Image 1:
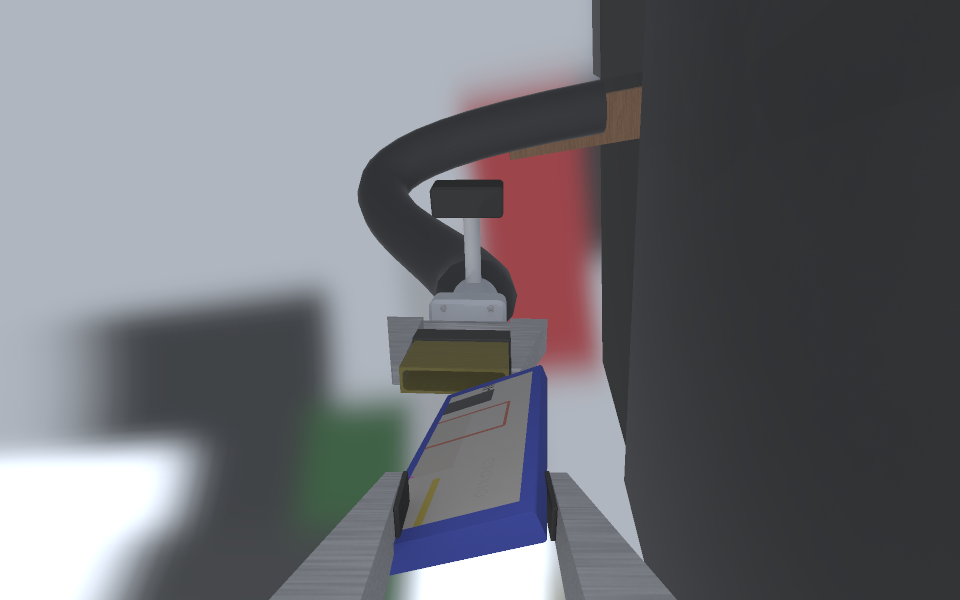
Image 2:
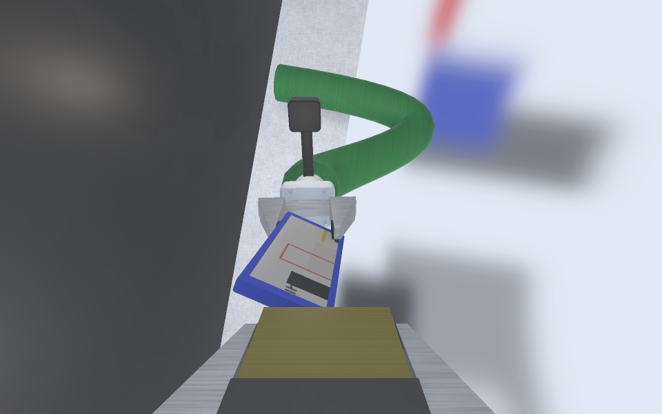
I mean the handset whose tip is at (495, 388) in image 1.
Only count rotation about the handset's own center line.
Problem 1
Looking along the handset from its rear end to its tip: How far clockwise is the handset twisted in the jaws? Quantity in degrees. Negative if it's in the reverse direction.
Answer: -23

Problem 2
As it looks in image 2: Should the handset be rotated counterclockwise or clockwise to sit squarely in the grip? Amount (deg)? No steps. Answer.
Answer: Counterclockwise, 23°

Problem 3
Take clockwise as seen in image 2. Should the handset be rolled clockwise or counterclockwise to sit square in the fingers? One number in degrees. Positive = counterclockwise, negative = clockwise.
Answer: 23

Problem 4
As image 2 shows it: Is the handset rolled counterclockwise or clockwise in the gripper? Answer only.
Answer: Clockwise
